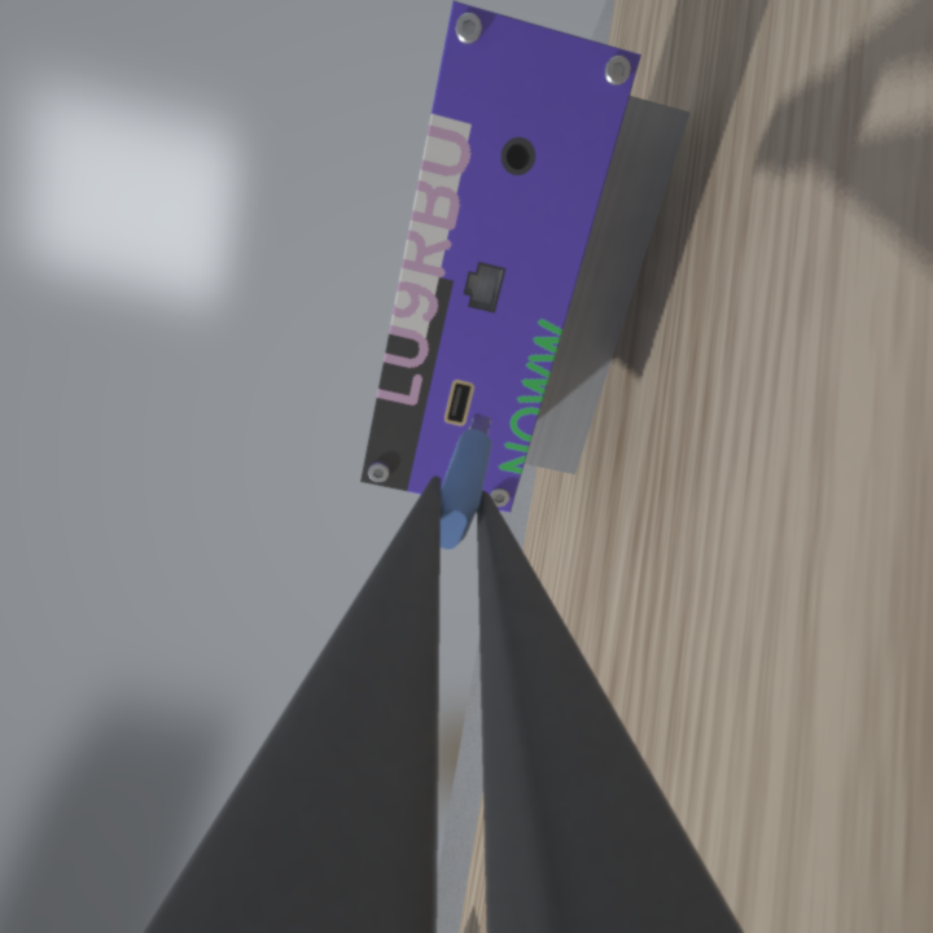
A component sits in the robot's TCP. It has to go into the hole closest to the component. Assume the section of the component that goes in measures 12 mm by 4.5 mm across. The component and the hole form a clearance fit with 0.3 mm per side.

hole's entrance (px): (459, 403)
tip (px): (475, 434)
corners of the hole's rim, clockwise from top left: (455, 382), (471, 386), (462, 423), (446, 419)
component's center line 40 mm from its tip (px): (452, 519)
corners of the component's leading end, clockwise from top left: (475, 411), (492, 417), (476, 456), (460, 451)
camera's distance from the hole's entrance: 20.5 cm
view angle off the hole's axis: 16°
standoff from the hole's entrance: 42 mm
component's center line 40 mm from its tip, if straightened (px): (483, 499)
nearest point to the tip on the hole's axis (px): (461, 447)
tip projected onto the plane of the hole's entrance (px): (470, 392)
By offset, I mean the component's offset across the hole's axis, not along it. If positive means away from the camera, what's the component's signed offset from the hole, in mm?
-3 mm
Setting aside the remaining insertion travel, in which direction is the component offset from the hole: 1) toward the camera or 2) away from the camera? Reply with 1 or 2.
1
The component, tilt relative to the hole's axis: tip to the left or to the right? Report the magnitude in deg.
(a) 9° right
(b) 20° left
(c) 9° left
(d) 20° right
a
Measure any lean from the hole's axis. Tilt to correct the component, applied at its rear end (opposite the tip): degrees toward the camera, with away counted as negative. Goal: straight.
6°
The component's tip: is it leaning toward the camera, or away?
toward
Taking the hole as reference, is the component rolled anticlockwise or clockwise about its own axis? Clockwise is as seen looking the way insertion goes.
clockwise
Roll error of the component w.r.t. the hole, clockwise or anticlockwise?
clockwise
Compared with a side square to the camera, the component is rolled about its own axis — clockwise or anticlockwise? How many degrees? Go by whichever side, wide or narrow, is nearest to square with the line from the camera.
clockwise, 5°
